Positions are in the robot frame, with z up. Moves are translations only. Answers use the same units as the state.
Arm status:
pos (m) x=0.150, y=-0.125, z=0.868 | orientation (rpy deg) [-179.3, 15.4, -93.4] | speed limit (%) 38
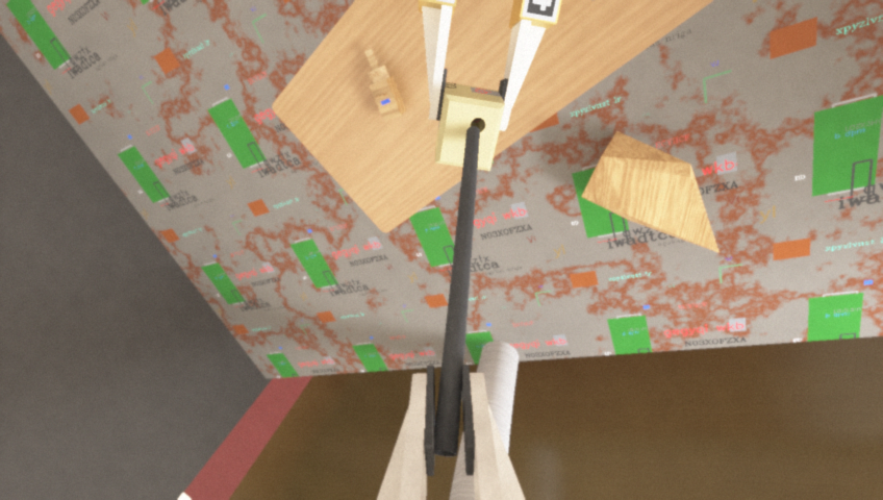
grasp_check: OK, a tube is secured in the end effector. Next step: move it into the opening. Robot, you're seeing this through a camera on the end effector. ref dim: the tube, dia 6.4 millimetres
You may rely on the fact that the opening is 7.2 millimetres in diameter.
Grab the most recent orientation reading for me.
[-179.3, 15.4, -93.4]
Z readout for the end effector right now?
0.868
